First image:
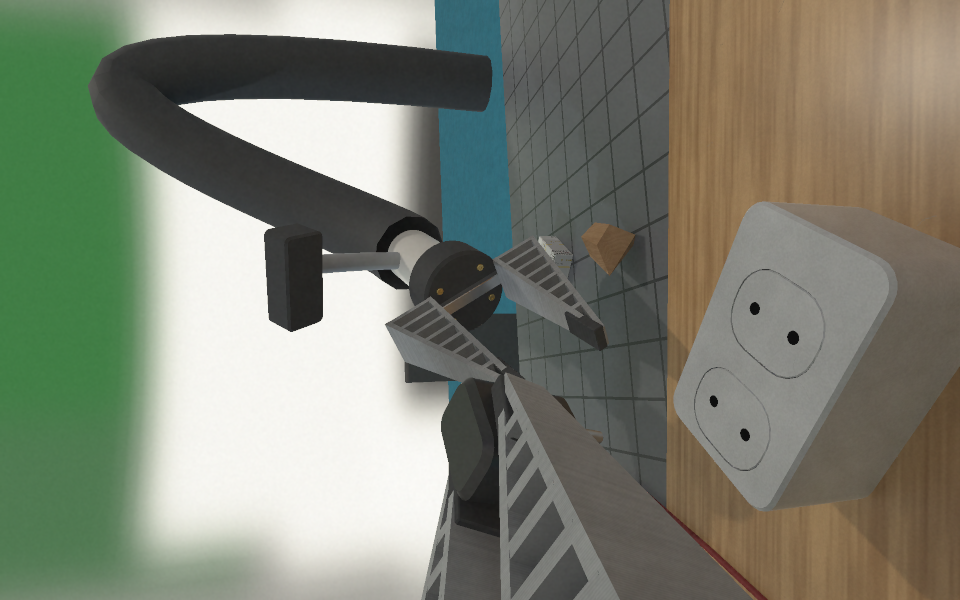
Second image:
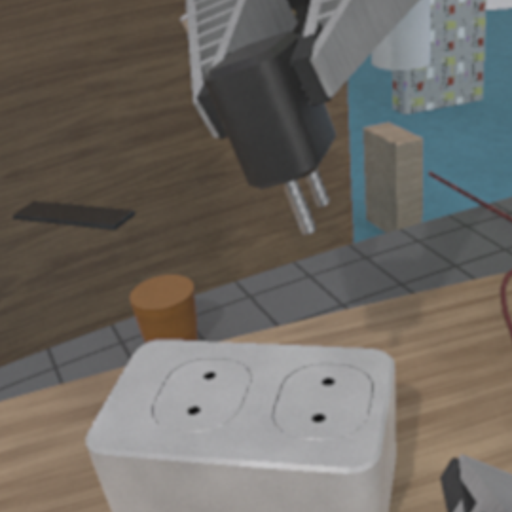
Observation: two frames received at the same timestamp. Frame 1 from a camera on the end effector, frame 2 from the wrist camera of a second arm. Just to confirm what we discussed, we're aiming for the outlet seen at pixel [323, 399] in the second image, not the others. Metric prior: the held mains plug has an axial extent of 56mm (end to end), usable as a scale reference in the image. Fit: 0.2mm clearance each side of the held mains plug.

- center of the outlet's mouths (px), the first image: [728, 417]
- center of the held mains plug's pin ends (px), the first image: [612, 459]
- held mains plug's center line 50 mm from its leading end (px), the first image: [477, 437]
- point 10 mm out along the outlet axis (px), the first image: [706, 419]
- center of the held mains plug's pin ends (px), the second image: [316, 217]
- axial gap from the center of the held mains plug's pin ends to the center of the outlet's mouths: 58.7 mm
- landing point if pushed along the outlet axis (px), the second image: [328, 369]
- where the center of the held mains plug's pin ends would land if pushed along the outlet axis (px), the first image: [758, 445]

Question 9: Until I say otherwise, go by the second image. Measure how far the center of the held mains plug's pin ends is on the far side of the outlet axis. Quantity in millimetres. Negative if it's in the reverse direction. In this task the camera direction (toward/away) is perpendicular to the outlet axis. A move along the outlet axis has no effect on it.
16.1

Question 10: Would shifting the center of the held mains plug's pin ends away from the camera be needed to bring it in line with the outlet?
no

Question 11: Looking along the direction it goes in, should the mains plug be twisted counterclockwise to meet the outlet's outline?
Yes.

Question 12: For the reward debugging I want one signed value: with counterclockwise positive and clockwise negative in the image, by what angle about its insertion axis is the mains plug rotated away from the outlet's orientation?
-2°

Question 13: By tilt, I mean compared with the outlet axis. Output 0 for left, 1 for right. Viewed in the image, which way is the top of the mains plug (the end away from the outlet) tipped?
0

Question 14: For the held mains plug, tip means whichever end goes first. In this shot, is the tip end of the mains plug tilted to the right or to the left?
It's tilted to the right.

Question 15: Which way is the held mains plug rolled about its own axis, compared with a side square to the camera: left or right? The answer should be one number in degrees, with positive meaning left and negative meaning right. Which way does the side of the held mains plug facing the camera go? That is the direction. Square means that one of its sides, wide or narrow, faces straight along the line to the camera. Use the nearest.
22

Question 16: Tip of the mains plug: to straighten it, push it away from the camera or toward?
Away

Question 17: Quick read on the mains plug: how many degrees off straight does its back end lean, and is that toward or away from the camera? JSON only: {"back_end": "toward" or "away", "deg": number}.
{"back_end": "away", "deg": 4}

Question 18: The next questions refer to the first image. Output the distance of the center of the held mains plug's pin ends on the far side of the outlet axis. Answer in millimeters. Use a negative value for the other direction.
-12.1

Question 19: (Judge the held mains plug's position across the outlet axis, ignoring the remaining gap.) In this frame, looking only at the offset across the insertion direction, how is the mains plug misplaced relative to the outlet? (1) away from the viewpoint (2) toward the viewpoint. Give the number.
2
